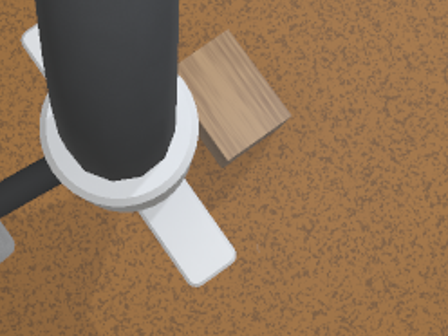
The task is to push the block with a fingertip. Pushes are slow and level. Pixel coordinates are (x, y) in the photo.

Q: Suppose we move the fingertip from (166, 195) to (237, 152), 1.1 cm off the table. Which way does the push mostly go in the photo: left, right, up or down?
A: right

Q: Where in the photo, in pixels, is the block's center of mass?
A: (224, 101)

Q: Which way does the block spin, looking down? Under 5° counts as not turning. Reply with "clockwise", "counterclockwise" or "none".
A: counterclockwise
